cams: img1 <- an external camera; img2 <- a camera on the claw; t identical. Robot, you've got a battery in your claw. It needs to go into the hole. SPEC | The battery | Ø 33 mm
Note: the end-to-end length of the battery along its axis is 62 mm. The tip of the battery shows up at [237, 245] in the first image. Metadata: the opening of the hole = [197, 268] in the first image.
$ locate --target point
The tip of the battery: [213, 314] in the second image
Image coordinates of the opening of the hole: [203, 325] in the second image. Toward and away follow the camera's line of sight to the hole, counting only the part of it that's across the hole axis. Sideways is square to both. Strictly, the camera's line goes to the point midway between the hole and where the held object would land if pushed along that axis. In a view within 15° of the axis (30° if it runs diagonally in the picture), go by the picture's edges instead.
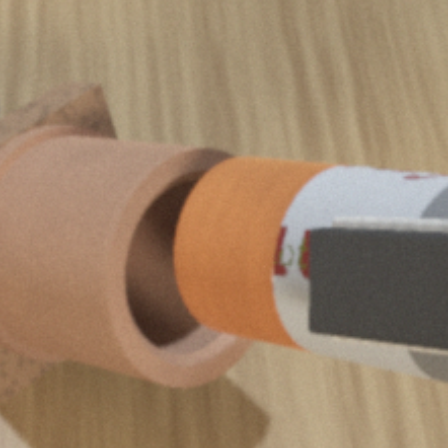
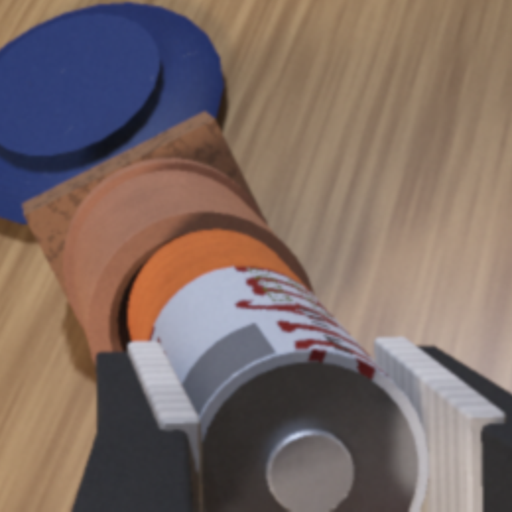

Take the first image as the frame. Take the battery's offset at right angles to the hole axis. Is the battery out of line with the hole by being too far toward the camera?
Yes

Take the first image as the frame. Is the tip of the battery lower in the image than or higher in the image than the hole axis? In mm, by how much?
higher, 5.7 mm
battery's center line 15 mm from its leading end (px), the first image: [299, 254]
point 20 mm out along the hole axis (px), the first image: [276, 283]
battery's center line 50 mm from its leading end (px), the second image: [286, 432]
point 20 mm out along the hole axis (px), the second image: [225, 364]
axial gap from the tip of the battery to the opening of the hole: 9.6 mm
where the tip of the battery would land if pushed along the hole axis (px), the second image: [203, 297]
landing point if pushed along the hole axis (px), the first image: [200, 239]
